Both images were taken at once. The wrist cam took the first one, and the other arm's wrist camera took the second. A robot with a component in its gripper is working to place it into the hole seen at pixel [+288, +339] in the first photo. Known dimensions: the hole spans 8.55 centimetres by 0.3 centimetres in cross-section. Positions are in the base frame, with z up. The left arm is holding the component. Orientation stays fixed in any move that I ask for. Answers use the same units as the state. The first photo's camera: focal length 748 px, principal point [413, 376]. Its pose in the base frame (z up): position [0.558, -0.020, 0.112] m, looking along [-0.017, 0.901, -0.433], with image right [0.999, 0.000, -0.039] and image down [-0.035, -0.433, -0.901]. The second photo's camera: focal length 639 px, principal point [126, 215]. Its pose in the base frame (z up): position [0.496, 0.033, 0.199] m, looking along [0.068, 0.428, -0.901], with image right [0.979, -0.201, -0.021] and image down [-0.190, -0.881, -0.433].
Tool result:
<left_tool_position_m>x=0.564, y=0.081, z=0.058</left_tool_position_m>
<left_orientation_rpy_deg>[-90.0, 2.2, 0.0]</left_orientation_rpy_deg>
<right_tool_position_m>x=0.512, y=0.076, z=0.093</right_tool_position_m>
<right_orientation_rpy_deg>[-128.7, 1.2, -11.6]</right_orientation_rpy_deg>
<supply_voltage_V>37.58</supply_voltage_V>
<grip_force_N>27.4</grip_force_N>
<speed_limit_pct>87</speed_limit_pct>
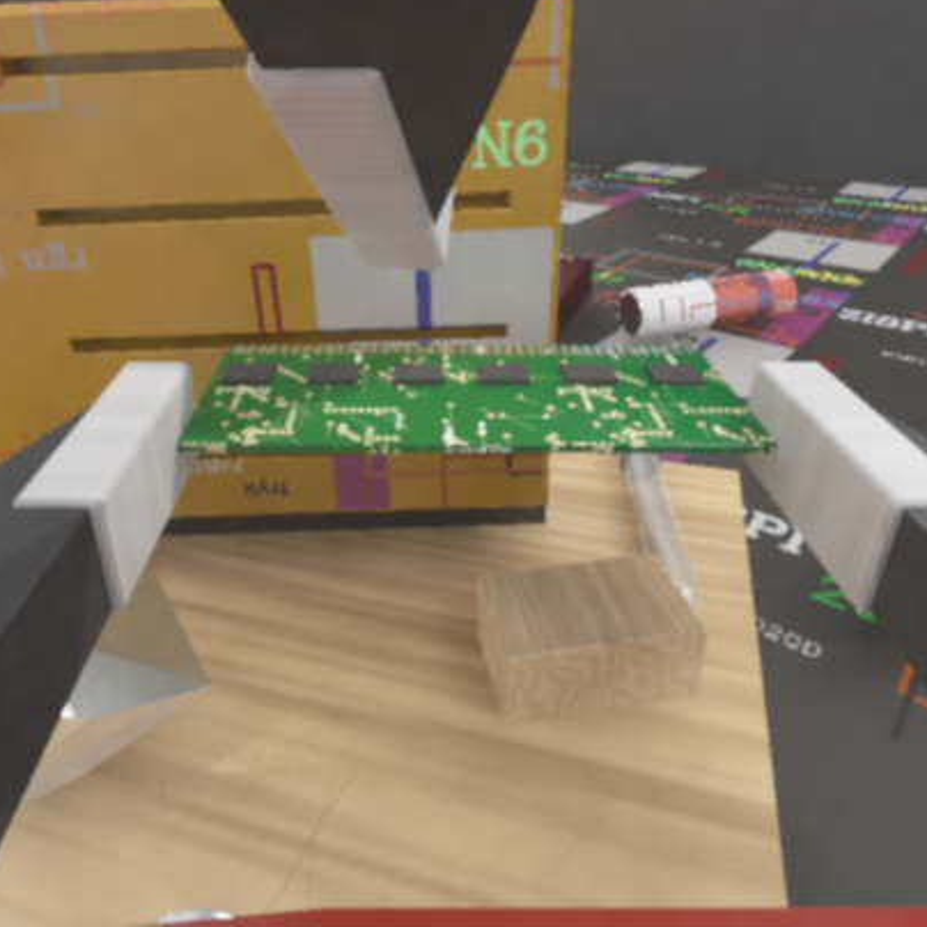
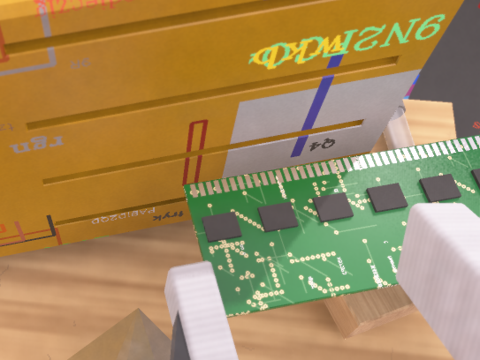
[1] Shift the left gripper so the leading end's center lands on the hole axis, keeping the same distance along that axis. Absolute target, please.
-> x=0.531, y=0.081, z=0.057
